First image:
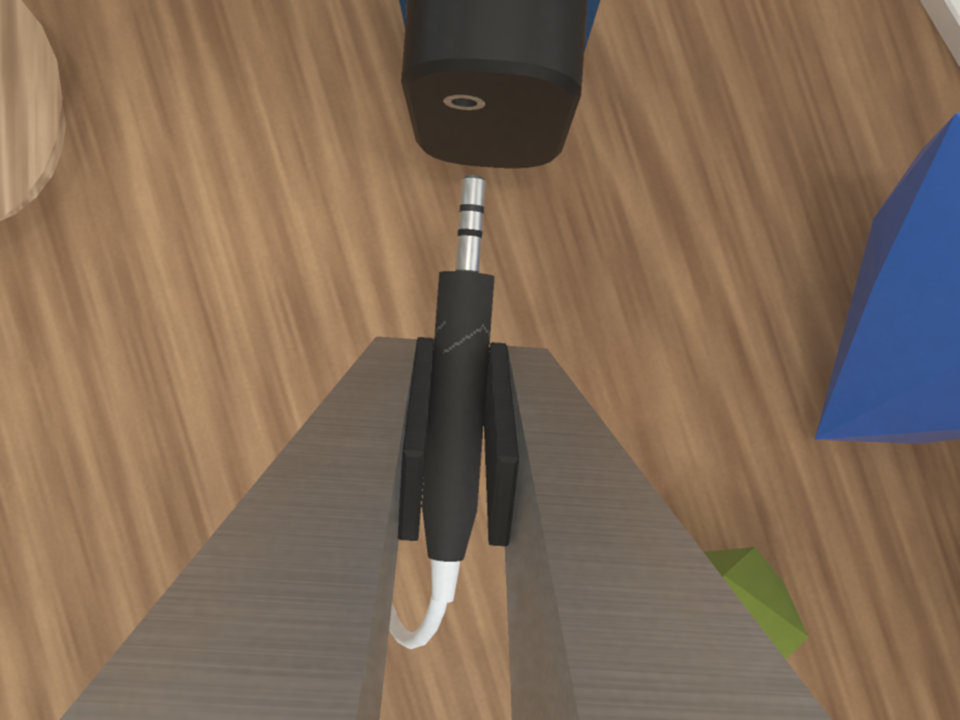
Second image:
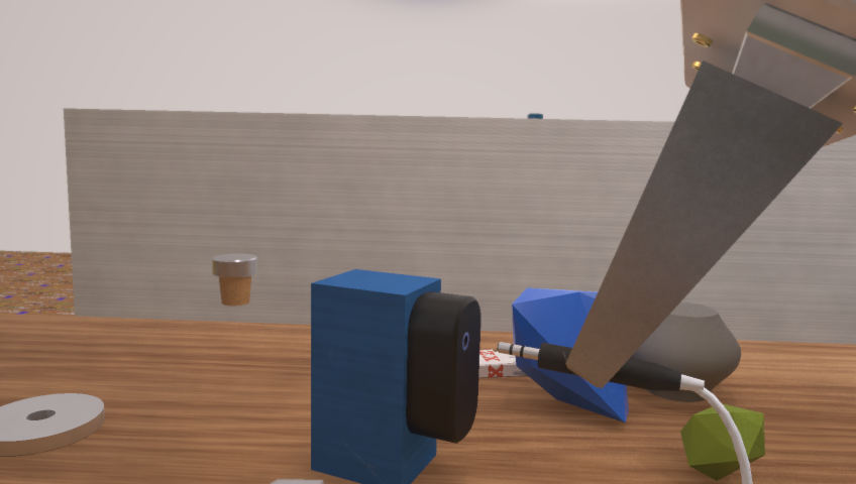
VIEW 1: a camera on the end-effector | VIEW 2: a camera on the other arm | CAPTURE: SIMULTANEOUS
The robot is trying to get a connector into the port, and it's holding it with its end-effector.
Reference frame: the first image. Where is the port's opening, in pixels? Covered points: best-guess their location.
[464, 102]
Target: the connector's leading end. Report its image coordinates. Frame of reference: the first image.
[474, 177]
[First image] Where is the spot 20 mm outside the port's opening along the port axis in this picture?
[454, 241]
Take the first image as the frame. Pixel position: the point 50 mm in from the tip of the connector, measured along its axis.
[448, 525]
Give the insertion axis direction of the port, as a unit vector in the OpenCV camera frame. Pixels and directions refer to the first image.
[0.07, -1.00, 0.04]
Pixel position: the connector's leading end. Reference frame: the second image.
[498, 346]
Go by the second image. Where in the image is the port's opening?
[465, 341]
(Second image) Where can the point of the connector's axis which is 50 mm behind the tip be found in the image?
[663, 378]
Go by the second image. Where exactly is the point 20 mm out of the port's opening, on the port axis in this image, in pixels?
[525, 350]
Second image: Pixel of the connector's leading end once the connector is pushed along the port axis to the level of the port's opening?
[467, 342]
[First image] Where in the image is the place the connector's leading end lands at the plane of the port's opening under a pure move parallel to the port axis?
[479, 105]
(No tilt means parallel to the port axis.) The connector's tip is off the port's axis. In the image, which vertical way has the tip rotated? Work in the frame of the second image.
Up
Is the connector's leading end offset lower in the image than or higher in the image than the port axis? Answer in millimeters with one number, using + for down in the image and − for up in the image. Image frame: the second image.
0.2
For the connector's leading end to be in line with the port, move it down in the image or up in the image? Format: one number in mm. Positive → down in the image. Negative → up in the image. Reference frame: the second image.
-0.2
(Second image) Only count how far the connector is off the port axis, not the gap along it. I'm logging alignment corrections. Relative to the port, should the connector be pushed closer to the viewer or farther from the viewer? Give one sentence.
It should be pushed closer to the viewer.
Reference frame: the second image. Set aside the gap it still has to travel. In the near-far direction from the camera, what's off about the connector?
It's too far from the camera.
